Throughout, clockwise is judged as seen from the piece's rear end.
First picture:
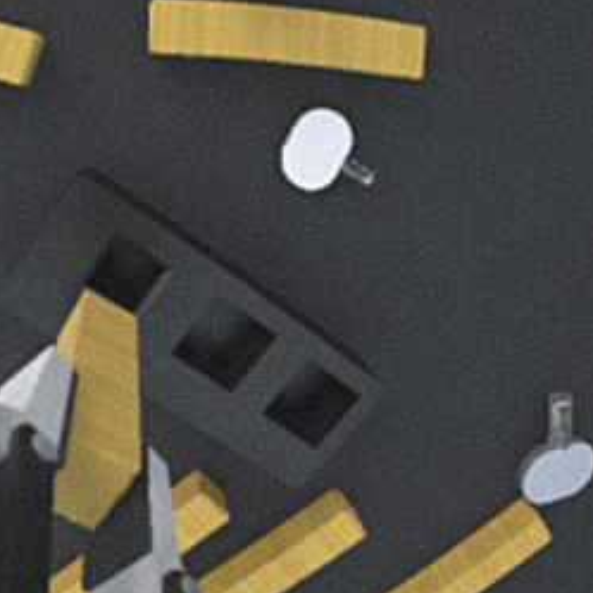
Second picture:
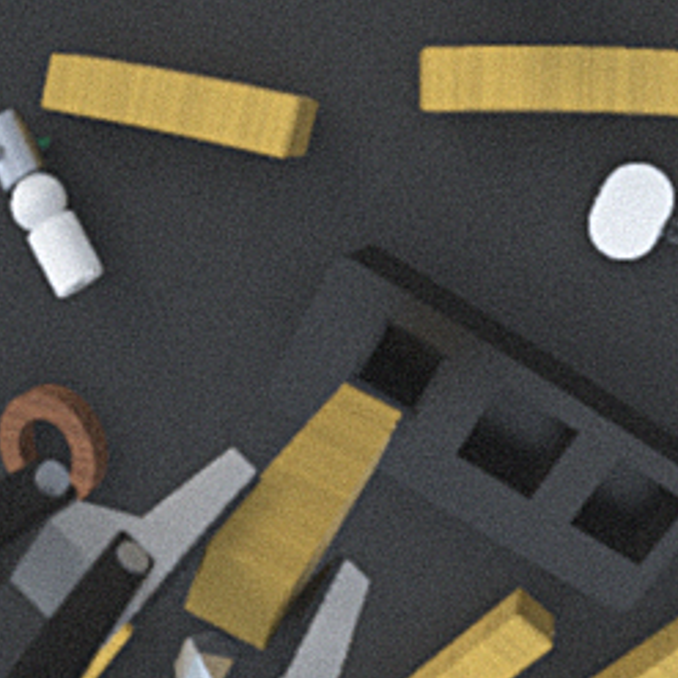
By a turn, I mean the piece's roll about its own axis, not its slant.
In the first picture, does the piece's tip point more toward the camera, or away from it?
Away

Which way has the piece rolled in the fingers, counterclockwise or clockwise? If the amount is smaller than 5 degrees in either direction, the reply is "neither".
Counterclockwise
